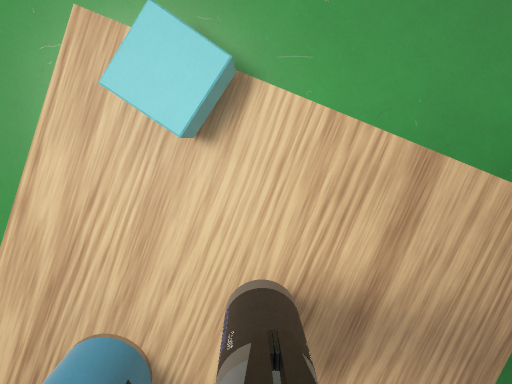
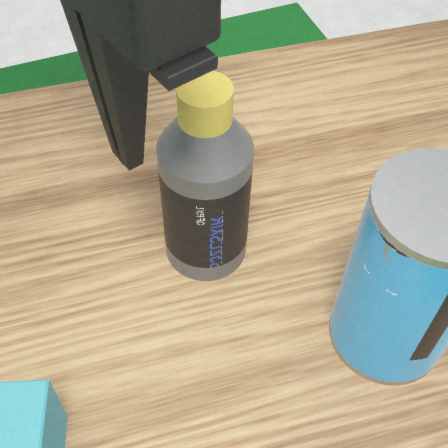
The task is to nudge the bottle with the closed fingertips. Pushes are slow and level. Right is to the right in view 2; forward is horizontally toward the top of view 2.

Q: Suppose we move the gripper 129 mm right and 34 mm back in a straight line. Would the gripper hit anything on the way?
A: Yes.
